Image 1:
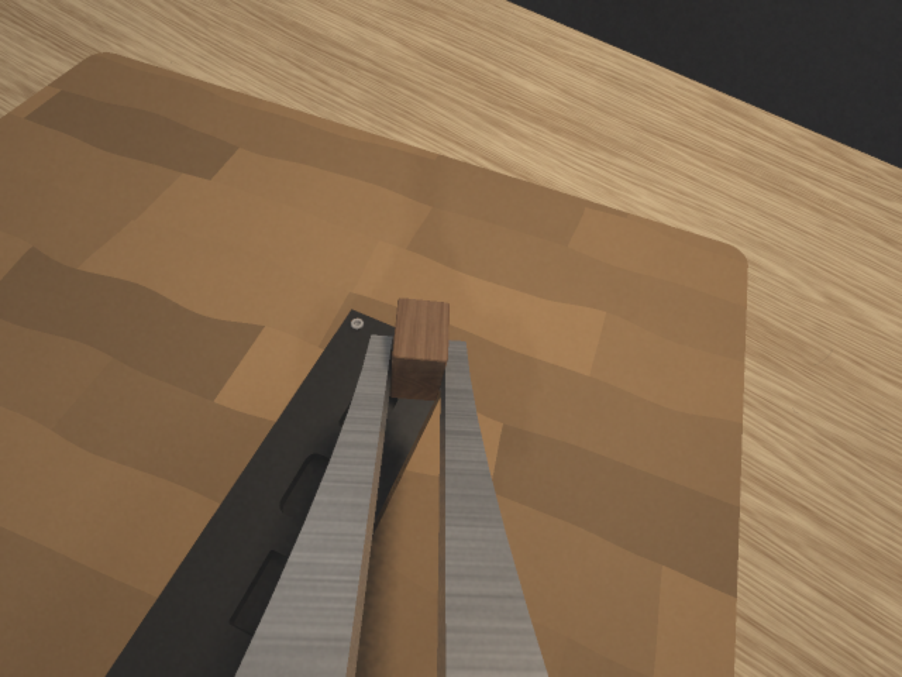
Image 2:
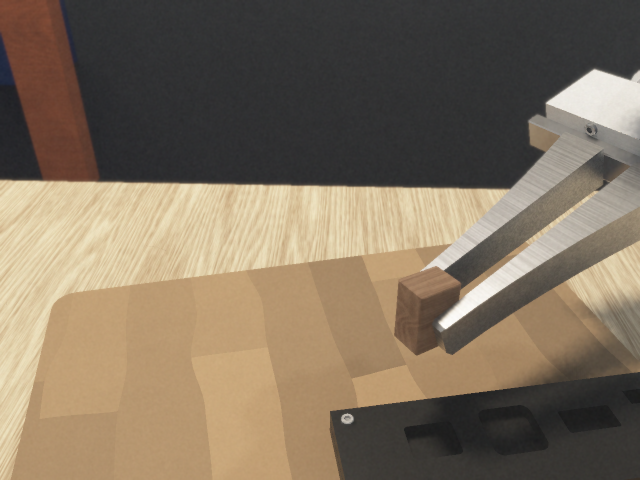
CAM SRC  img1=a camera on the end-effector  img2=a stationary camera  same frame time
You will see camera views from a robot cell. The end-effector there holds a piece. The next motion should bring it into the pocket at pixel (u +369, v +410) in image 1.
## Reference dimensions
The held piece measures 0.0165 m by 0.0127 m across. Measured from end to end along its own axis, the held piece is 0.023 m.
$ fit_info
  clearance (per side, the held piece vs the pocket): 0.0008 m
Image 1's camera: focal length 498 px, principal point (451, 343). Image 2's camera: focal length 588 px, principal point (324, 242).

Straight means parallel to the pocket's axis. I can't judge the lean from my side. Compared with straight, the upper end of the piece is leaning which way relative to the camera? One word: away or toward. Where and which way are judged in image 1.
toward
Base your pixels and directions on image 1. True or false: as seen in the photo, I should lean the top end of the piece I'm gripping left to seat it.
True
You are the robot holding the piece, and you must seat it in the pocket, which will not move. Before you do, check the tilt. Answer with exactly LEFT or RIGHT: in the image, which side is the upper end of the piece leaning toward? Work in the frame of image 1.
RIGHT
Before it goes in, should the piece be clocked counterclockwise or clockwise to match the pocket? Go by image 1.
clockwise
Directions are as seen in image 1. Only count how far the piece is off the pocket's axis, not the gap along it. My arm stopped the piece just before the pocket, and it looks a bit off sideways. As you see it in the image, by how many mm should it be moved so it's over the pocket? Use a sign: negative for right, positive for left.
+14.2 mm
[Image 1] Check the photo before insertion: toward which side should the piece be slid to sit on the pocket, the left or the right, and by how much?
The left, 14.2 mm
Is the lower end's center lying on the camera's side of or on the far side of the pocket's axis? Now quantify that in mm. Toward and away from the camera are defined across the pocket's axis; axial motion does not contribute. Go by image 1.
4.9 mm to the camera's side
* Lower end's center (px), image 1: (415, 372)
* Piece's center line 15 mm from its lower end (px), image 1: (419, 345)
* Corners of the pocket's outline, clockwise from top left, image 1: (363, 380), (399, 396), (375, 442), (336, 424)
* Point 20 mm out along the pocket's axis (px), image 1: (365, 384)
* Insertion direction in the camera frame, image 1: [-0.09, 0.52, 0.85]
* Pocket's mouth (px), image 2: (432, 440)
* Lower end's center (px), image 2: (423, 337)
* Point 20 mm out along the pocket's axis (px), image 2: (439, 401)
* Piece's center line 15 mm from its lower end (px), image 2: (427, 301)
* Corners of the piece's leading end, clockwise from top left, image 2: (392, 335), (430, 319), (454, 339), (416, 356)
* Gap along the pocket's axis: 35.7 mm
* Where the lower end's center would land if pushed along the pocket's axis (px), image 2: (414, 408)
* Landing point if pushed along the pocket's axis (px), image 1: (412, 421)
